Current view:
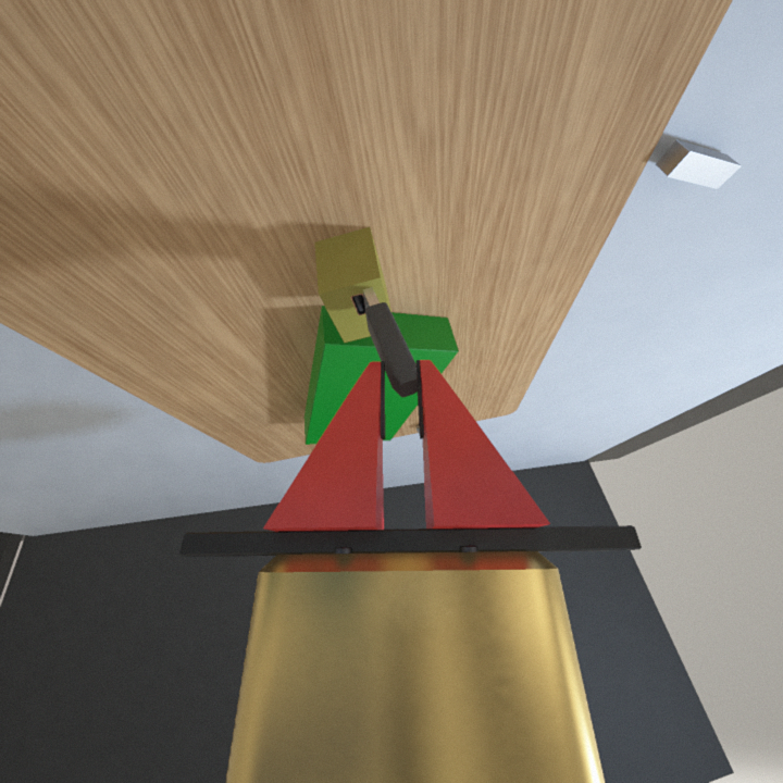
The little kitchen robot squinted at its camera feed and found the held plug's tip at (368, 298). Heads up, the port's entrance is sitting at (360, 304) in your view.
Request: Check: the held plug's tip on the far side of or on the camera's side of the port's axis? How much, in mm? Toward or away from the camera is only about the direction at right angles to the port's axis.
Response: camera's side, 4 mm
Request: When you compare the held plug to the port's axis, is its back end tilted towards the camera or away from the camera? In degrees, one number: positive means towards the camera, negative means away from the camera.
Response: +1
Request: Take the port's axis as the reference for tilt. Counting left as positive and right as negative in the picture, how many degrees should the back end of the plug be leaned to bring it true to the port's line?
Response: 10°
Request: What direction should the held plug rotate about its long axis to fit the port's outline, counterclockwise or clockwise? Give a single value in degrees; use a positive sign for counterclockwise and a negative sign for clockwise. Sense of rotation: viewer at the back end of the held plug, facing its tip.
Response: +8
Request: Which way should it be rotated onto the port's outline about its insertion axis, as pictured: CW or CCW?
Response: CCW
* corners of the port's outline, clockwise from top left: (351, 296), (362, 293), (369, 312), (359, 315)
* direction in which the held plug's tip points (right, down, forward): [-0.33, -0.81, 0.48]
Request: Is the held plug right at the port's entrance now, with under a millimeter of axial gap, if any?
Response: yes
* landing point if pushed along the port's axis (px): (368, 297)
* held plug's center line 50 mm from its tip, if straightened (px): (385, 394)
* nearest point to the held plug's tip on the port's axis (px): (360, 305)
